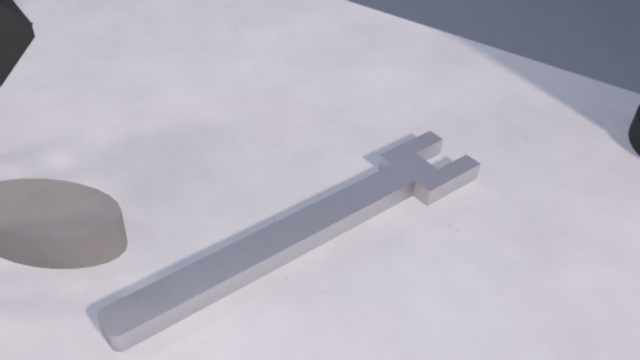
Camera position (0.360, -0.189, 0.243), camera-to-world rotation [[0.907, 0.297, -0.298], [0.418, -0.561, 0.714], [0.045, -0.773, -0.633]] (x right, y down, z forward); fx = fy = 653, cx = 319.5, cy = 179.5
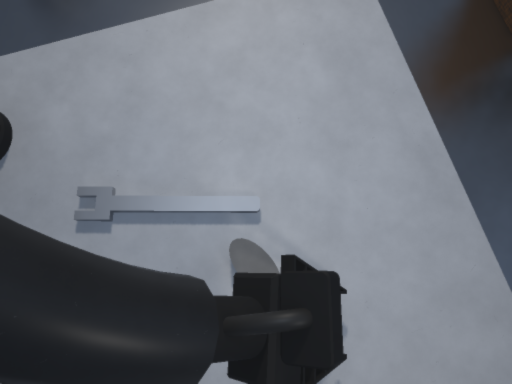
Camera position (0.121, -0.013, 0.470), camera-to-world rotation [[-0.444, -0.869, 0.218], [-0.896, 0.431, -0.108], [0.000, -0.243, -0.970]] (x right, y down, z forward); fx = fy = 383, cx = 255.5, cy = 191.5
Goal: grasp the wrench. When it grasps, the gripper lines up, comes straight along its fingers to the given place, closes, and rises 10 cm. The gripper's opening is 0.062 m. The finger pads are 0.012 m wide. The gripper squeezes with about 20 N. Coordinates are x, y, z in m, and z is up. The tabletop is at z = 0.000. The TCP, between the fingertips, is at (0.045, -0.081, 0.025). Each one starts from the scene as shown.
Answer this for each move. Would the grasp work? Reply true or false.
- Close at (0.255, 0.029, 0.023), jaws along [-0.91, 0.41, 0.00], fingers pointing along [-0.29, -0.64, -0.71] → false
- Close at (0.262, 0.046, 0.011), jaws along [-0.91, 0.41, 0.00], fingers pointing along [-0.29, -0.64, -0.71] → true
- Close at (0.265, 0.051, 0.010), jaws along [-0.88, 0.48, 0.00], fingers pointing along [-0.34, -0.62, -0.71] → true
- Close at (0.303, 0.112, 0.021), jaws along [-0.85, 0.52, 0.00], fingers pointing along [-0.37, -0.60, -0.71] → false
